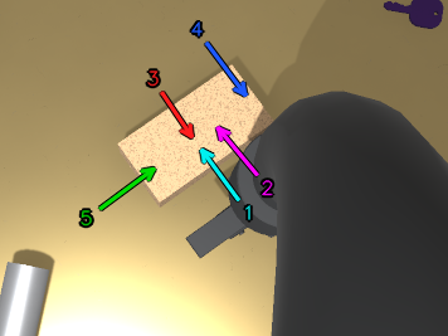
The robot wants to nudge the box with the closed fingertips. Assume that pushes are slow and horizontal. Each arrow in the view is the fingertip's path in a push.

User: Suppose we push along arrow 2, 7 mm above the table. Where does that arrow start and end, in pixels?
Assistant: From [256, 174] to [218, 128]

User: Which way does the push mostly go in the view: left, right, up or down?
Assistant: up

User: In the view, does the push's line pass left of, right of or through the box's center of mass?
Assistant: Right of it

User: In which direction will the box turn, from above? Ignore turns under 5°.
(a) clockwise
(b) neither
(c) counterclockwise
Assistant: c
